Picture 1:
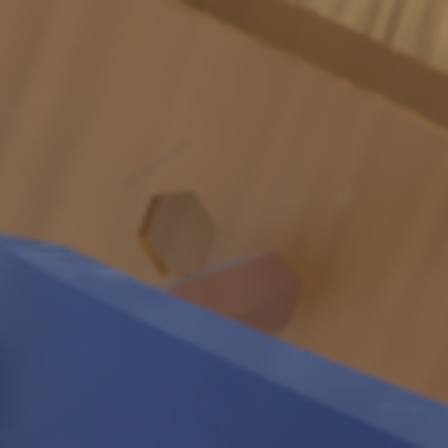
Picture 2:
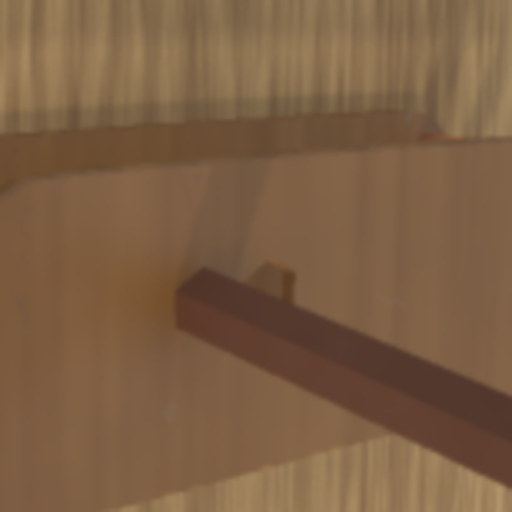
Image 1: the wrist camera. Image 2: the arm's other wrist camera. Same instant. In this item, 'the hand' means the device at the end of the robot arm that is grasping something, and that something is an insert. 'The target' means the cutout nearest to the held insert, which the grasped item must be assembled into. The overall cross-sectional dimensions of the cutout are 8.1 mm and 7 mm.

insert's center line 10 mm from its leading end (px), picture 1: [231, 305]
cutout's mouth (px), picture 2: [269, 296]
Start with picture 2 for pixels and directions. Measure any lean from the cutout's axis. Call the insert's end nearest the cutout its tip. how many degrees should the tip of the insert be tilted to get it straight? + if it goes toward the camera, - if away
+7°
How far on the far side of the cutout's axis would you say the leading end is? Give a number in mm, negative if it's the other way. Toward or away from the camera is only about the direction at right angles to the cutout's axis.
-9.4
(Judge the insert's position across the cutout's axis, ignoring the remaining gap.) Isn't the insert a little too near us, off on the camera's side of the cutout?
Yes
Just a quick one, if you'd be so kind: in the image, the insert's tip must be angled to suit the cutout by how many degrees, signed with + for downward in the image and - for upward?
+6°
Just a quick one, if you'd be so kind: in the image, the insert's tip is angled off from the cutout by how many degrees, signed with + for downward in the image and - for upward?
-6°
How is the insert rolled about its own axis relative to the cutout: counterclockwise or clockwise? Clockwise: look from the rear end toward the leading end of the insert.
counterclockwise
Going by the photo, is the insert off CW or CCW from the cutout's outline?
It's off 5° CCW.
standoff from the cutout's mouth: 0.7 mm
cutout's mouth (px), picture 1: [177, 233]
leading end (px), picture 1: [262, 291]
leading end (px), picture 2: [203, 303]
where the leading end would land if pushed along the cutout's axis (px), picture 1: [266, 290]
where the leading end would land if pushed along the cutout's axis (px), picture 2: [198, 302]
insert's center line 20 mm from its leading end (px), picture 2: [332, 361]
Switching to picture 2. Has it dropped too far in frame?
Yes
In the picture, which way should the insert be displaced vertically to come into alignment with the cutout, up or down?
Up
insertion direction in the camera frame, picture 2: [-0.72, -0.22, 0.66]
